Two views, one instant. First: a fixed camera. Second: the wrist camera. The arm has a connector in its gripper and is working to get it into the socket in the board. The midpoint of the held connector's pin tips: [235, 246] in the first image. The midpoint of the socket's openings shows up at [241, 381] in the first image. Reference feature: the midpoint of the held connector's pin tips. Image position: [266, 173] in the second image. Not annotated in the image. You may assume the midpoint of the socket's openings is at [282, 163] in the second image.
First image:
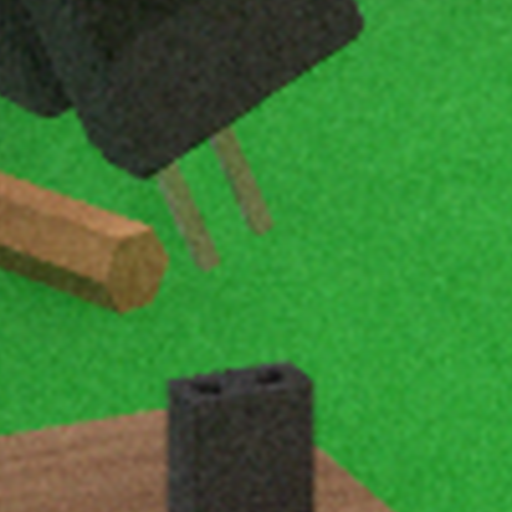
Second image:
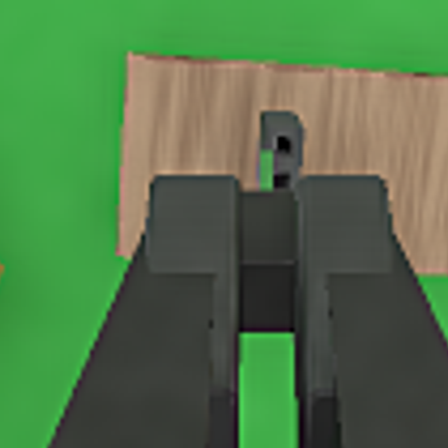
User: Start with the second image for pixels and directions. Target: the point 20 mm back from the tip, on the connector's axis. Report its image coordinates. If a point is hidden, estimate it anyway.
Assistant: [267, 280]
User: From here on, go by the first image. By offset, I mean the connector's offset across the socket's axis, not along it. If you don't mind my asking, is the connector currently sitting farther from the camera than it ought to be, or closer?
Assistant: farther
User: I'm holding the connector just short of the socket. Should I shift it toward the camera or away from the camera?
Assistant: I should shift it toward the camera.
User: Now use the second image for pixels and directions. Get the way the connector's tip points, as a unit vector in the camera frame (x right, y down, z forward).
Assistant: [0.01, -0.60, 0.80]
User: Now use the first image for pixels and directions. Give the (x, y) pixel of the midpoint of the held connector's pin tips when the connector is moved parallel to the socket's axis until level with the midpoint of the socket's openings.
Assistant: [235, 366]
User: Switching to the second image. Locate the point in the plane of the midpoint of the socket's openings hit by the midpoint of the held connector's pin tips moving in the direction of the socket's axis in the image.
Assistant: [261, 155]
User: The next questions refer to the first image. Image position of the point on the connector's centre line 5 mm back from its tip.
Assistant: [210, 191]
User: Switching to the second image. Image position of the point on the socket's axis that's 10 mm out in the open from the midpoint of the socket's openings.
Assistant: [289, 181]
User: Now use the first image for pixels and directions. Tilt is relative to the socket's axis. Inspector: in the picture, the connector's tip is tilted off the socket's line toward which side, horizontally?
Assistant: Right
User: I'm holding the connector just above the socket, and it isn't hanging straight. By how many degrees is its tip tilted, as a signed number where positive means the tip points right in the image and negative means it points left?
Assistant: 22°
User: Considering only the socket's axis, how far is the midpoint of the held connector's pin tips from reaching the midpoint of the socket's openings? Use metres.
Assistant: 0.010 m
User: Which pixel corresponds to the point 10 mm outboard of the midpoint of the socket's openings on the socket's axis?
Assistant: [242, 256]
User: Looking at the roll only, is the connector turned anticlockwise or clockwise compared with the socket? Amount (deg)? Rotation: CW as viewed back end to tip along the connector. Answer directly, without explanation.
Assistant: anticlockwise, 5°
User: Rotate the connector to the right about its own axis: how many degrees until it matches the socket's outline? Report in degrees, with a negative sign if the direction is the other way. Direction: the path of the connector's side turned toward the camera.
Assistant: -5
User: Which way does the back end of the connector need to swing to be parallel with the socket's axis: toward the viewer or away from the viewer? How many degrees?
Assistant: away, 9°
